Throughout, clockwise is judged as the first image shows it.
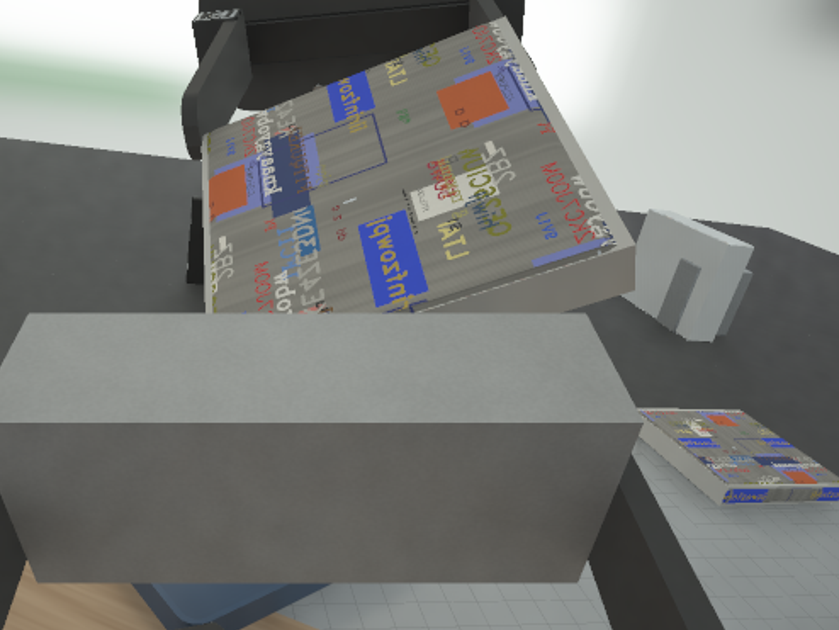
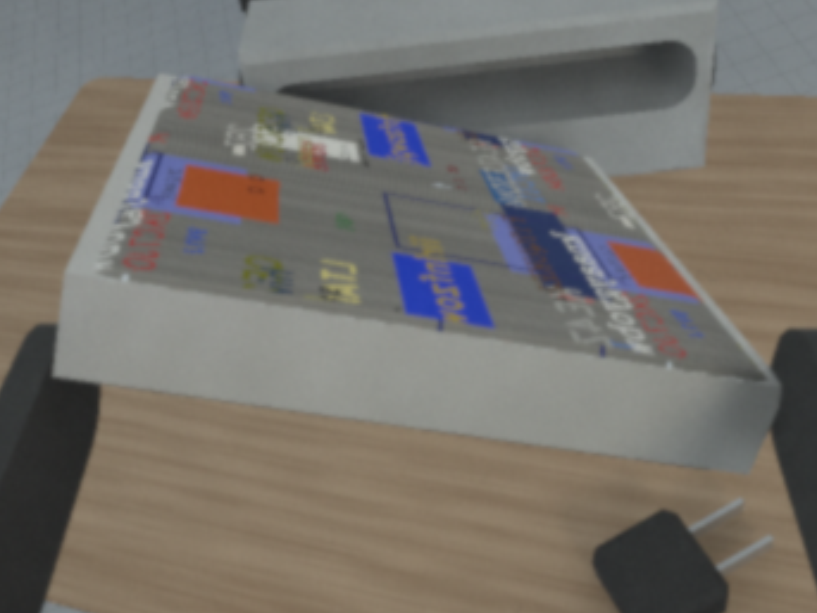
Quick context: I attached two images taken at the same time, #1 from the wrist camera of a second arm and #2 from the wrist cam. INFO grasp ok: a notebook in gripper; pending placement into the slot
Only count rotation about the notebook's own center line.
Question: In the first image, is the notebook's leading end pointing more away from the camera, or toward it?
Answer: Toward
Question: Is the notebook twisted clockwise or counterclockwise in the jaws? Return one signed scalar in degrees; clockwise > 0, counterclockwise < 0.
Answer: -13.7
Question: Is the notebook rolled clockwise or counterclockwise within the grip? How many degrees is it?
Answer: Counterclockwise, 13.7°
